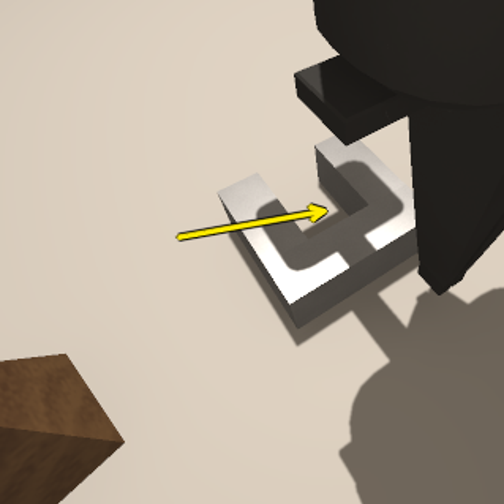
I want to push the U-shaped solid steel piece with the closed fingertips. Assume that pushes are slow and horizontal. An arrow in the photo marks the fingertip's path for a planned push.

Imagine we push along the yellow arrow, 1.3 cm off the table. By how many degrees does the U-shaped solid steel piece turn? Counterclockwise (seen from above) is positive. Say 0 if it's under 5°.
-13
